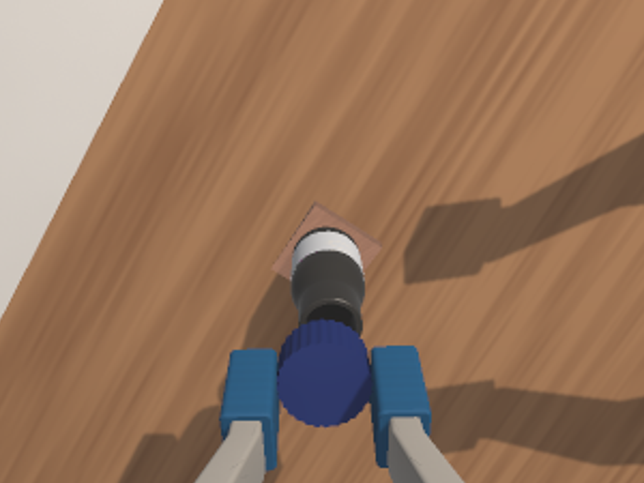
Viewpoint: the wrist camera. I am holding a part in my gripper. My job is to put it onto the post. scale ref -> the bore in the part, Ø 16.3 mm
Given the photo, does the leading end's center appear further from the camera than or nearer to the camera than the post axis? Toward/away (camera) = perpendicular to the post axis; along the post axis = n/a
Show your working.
Leading end at x=323, y=360, post at x=330, y=327
Gap along the axis ≈ 8.0 mm
Pushed straight on, it lands at x=323, y=342
Its miss has a component of 14.9 px further from the camera
Scale that way ≈ 3.61 px/mm
Offset = 14.9 / 3.61 = 4.1 mm
So: Further

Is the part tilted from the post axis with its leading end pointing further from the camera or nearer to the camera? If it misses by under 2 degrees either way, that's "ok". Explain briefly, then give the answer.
Leading end at x=323, y=360
10 mm back along its center line: x=324, y=381
If it were straight, that would be at x=324, y=384
The difference has a component of 2.7 px nearer to the camera
At about 3.88 px/mm, that's 2.7 / 3.88 = 0.7 mm
Its rear end leans asin(0.7 / 10) = 4° that way, so its leading end points further from the camera
So: Further

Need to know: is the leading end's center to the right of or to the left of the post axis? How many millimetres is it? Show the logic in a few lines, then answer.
Leading end at x=323, y=360, post at x=330, y=327
Gap along the axis ≈ 8.0 mm
Pushed straight on, it lands at x=323, y=342
Its miss has a component of 8.5 px to the left
Scale that way ≈ 4.13 px/mm
Offset = 8.5 / 4.13 = 2.1 mm
So: Left, 2.1 mm
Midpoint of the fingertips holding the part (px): x=324, y=374
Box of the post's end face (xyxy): [298, 298, 362, 355]
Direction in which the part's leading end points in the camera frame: [0.01, -0.34, 0.94]
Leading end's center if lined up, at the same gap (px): x=331, y=344
